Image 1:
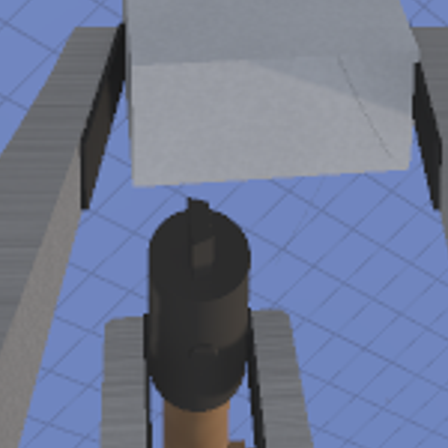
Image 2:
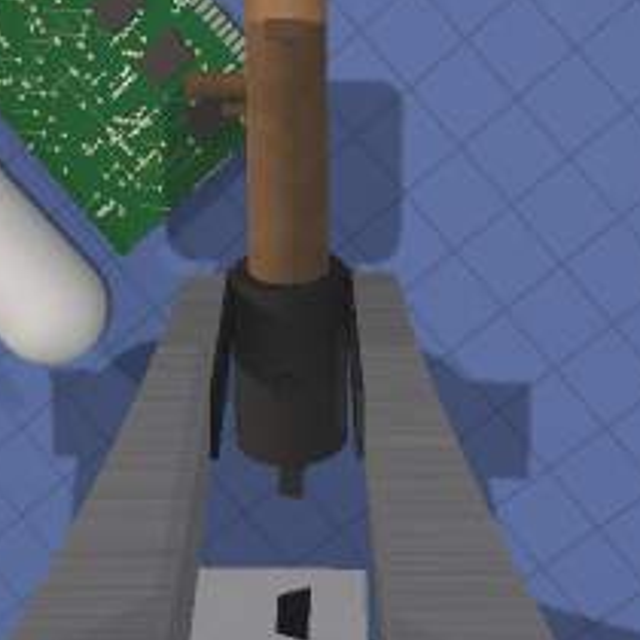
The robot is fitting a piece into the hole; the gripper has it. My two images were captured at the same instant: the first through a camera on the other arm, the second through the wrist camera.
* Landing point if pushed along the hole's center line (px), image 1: [202, 100]
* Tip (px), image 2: [291, 482]
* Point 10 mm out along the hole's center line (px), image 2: [292, 540]
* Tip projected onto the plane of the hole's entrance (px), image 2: [293, 614]
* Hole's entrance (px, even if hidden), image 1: [202, 99]
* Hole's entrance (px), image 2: [293, 613]

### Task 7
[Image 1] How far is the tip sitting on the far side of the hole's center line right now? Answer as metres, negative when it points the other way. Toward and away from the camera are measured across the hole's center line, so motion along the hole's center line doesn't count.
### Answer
0.000
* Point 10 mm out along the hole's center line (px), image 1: [201, 168]
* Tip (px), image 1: [200, 220]
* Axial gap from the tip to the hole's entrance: 0.018 m
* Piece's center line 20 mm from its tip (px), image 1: [197, 331]

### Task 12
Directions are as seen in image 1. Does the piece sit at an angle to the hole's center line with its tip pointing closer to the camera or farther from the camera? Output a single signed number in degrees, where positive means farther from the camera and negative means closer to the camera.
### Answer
-5.3

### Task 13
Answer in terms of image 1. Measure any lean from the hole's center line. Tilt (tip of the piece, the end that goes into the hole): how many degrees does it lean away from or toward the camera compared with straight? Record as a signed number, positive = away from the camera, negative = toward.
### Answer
-5.3°
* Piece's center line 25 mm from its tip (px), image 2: [289, 275]
